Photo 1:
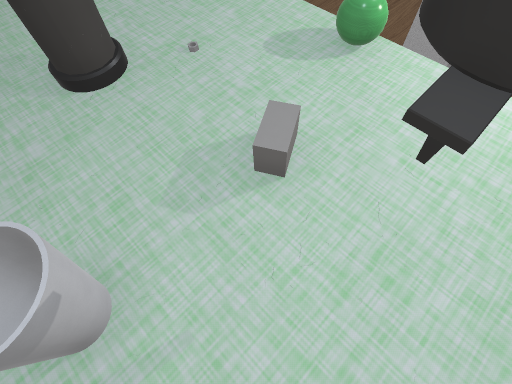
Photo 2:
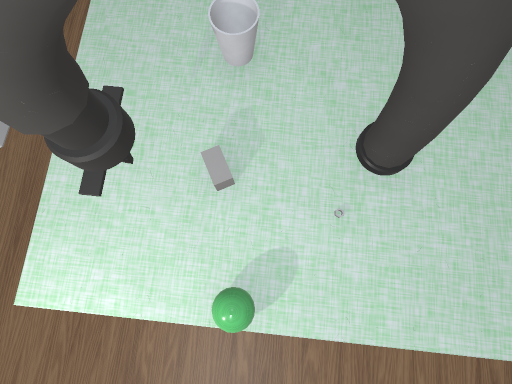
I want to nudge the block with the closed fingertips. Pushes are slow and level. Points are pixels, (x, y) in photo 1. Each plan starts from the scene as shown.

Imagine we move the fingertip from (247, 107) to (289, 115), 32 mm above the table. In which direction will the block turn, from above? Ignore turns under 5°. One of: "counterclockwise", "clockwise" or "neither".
clockwise

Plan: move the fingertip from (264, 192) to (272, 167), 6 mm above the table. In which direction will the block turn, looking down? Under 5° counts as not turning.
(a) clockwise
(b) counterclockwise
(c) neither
c

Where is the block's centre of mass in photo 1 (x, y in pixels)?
(277, 138)

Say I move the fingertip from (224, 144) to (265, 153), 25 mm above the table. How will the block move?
It slides, and turns counterclockwise by about 25° (seen from above).

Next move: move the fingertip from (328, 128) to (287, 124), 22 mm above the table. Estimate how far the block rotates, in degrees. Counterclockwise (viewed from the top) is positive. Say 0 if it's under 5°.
24

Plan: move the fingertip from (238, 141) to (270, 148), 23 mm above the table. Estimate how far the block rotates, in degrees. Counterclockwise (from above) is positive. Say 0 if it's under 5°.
29

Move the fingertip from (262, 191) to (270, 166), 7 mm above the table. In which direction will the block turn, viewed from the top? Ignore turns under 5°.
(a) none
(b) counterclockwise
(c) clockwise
a

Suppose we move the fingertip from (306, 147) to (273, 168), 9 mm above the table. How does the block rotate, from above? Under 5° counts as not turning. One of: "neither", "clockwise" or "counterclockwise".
clockwise

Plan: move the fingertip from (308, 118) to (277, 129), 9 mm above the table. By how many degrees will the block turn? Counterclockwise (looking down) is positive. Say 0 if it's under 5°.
20

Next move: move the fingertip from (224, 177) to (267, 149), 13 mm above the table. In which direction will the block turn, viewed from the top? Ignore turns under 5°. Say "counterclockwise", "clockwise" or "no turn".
counterclockwise

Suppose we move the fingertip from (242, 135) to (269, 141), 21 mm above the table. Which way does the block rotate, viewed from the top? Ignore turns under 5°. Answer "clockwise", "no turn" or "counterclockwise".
counterclockwise
